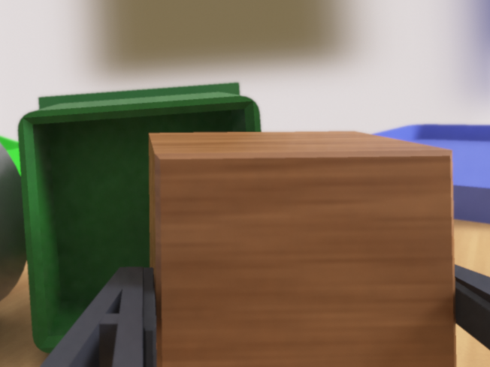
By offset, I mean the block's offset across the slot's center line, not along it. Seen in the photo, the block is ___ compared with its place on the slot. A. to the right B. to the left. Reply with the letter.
A
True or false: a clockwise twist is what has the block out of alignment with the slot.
True
